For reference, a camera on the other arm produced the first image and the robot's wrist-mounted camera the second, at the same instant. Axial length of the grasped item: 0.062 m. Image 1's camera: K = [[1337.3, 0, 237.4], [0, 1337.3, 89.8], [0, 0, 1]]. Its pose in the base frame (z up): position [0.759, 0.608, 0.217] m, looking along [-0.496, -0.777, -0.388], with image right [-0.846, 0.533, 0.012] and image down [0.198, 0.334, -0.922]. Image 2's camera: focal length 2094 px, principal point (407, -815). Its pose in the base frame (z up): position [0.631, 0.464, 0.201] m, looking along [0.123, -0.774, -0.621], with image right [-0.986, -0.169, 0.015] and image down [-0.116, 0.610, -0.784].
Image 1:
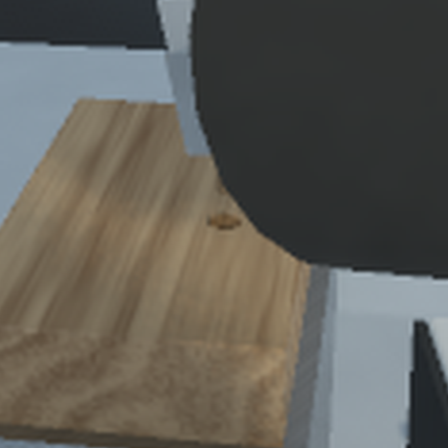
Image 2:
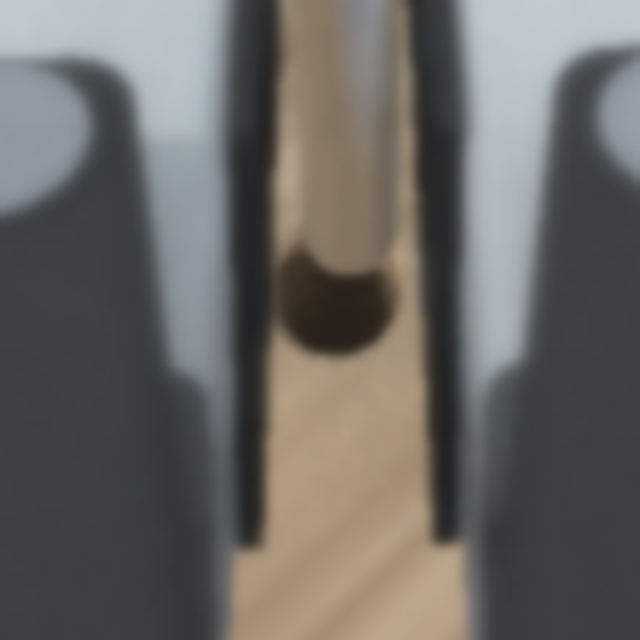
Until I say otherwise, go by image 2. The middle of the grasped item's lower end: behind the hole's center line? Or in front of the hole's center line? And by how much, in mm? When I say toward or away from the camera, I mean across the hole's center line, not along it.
0.0 mm
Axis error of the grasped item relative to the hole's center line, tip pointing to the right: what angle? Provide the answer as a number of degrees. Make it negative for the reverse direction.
0.4
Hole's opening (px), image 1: (225, 220)
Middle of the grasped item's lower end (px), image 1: (228, 190)
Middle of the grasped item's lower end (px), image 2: (351, 224)
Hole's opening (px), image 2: (337, 285)
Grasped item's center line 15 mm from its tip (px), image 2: (347, 55)
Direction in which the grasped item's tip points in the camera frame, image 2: [-0.01, 0.78, 0.62]
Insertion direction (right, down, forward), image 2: [-0.01, 0.78, 0.62]
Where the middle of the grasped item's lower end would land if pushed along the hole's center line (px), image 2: (351, 285)
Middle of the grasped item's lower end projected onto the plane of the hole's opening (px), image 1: (227, 219)
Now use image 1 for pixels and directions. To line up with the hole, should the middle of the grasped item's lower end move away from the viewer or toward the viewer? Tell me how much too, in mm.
Toward, 0.4 mm
